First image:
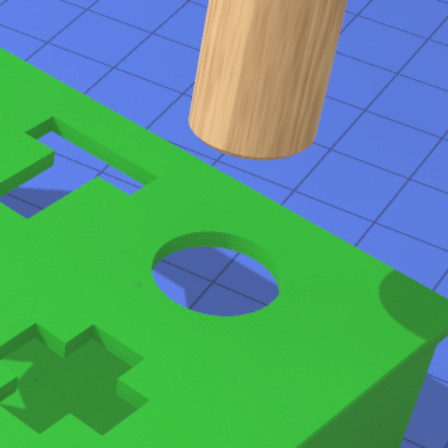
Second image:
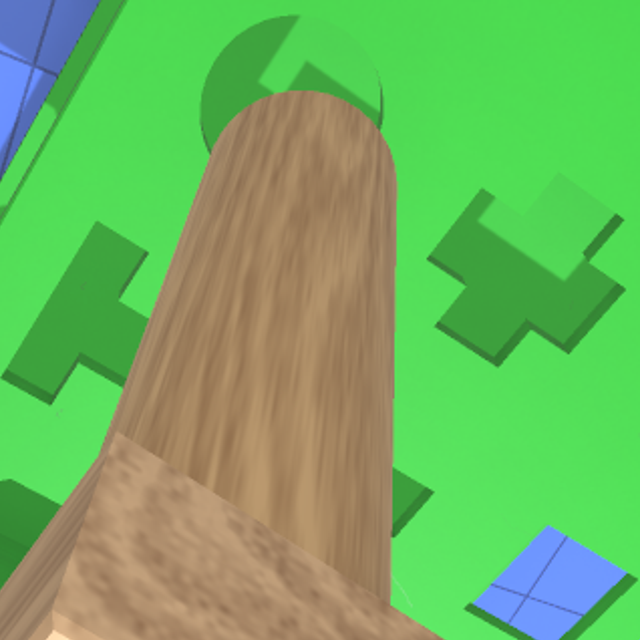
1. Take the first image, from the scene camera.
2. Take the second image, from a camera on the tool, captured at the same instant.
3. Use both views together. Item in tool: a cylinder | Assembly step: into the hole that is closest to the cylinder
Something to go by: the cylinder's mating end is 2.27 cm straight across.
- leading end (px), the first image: (250, 132)
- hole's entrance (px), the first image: (217, 272)
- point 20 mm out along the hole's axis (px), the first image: (234, 189)
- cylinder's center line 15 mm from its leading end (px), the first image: (266, 53)
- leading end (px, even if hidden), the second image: (301, 186)
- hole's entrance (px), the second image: (291, 113)
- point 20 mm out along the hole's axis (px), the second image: (299, 160)
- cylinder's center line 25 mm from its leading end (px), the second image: (285, 267)
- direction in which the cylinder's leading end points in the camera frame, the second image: [0.11, -0.59, 0.80]
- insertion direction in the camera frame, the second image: [-0.01, -0.60, 0.80]
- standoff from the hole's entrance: 0.0323 m
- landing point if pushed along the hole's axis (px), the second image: (287, 106)
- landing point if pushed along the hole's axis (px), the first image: (222, 271)

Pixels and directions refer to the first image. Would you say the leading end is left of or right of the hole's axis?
right

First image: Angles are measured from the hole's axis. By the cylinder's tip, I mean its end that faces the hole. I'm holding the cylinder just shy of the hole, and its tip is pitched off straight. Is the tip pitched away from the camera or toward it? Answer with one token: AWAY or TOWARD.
TOWARD

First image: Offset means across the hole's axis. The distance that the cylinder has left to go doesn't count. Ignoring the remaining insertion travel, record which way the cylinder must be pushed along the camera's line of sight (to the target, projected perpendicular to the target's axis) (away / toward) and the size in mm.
Toward, 0.6 mm

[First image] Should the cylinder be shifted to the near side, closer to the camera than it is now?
Yes
